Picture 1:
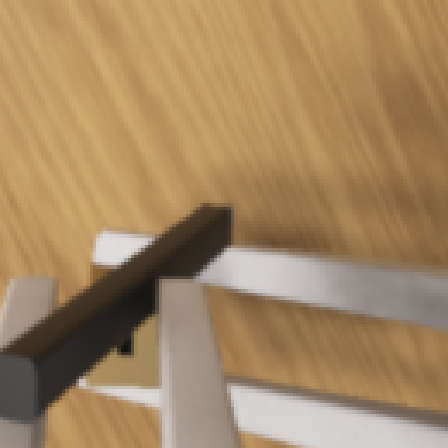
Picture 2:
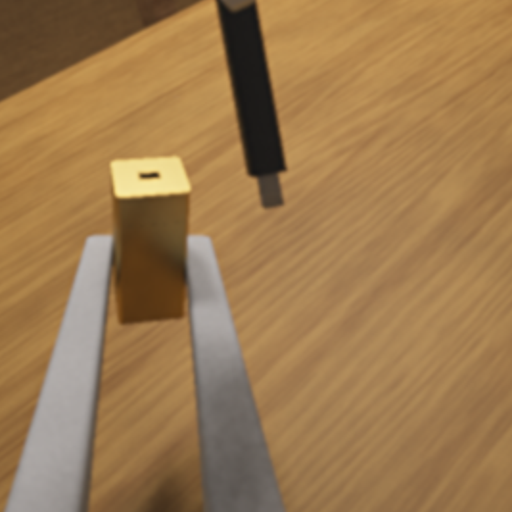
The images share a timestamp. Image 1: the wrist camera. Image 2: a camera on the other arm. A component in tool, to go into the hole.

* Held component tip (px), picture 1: (228, 216)
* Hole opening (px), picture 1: (125, 341)
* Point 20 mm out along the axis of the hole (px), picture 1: (127, 372)
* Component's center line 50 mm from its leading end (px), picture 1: (115, 306)
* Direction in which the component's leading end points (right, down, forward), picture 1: [0.41, -0.06, 0.91]
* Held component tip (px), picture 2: (273, 206)
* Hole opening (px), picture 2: (149, 175)
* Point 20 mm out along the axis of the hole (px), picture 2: (150, 94)
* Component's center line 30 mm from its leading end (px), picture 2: (246, 59)
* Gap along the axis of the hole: 2 mm
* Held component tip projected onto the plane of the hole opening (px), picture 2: (272, 215)
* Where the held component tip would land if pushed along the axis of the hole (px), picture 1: (226, 214)
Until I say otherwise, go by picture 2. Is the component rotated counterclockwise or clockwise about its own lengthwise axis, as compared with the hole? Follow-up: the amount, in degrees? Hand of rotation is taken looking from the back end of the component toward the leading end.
Can't tell exactly from this view: probably between 14° clockwise and 21° counterclockwise. I'd look again from closer, or from another side.
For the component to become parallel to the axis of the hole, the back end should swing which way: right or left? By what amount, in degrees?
Right, 14°
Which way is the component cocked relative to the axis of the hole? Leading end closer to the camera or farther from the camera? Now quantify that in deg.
Closer, 21°
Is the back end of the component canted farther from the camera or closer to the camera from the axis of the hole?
Farther
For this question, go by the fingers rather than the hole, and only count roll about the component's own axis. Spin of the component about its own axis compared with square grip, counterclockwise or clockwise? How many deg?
Unclear from this view: somewhere between 5° clockwise and 30° counterclockwise. I'd look again from closer, or from another side.
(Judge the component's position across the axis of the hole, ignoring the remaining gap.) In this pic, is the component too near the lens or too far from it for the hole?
Too near
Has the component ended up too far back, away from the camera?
No
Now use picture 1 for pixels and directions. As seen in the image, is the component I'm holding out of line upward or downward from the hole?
upward
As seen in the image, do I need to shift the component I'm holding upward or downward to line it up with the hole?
downward
